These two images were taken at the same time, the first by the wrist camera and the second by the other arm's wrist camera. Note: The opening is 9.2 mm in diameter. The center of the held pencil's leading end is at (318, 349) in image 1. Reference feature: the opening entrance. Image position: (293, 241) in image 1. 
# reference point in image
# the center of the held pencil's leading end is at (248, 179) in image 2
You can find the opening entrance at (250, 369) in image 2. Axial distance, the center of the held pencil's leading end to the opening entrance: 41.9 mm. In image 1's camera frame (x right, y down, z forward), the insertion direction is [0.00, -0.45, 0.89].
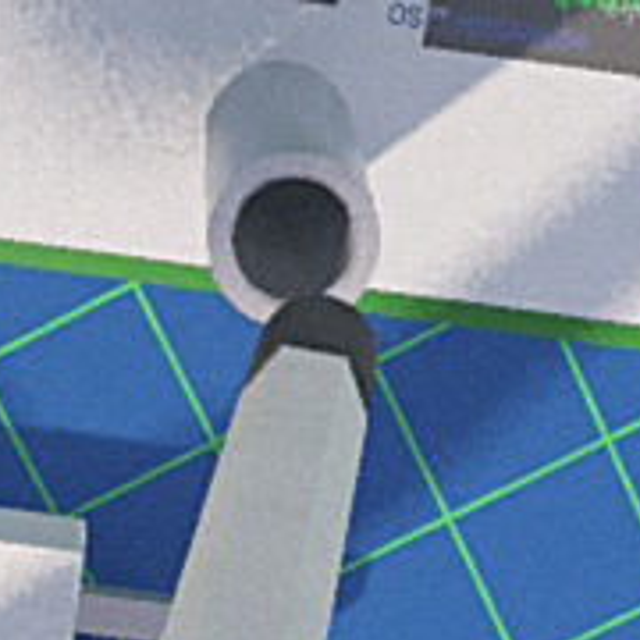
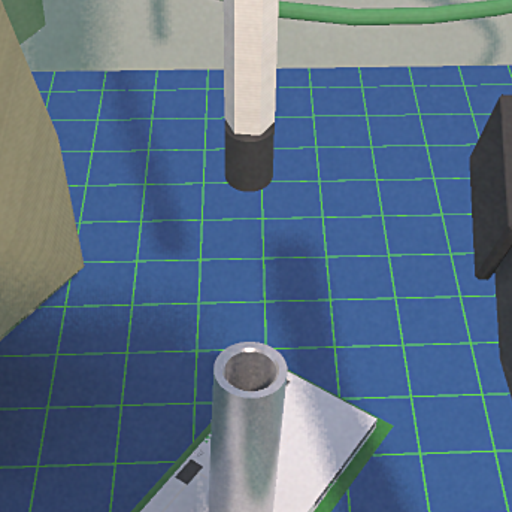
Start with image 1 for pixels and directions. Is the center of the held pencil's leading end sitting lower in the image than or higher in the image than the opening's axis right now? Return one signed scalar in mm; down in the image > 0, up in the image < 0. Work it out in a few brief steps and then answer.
Leading end at (318, 349), opening at (293, 241)
Gap along the axis ≈ 41.9 mm
Pushed straight in, it lands at (295, 204)
Its miss has a component of 36.3 px up in the image
Scale that way ≈ 13.77 px/mm
Offset = 36.3 / 13.77 = 2.6 mm
Answer: -2.6
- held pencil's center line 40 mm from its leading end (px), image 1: (264, 561)
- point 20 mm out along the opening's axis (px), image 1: (303, 306)
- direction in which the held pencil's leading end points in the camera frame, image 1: [0.11, -0.46, 0.88]
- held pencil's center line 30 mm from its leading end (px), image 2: (250, 23)
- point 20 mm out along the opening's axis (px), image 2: (256, 287)
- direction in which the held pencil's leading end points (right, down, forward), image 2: [-0.05, 0.72, 0.69]
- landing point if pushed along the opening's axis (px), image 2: (237, 363)
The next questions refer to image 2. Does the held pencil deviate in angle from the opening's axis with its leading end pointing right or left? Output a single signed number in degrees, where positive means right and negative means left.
2
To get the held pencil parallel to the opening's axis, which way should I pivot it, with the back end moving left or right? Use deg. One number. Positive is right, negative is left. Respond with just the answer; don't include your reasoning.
2
